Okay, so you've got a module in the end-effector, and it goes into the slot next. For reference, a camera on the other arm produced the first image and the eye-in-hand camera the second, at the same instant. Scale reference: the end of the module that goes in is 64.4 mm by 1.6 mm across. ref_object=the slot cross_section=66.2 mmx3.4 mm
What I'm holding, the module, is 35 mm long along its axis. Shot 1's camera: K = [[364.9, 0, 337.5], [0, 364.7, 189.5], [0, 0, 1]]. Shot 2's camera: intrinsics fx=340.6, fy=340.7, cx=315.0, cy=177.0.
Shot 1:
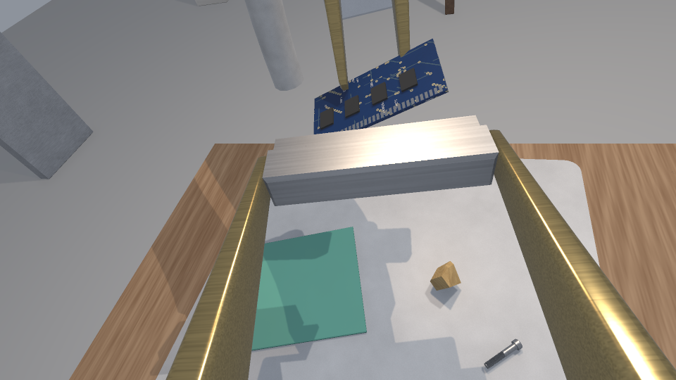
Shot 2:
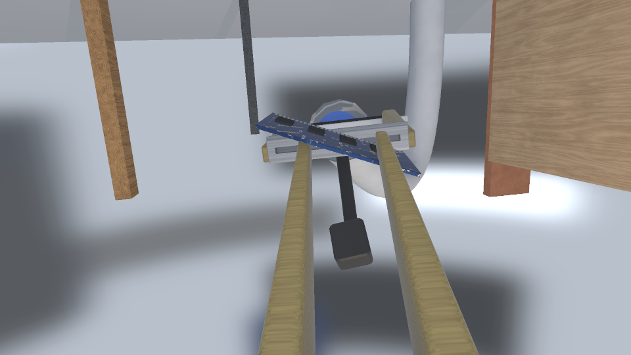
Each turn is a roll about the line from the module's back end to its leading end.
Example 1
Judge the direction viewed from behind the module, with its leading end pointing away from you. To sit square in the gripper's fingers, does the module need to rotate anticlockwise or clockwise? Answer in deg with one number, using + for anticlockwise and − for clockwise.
23

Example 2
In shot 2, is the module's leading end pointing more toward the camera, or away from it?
away
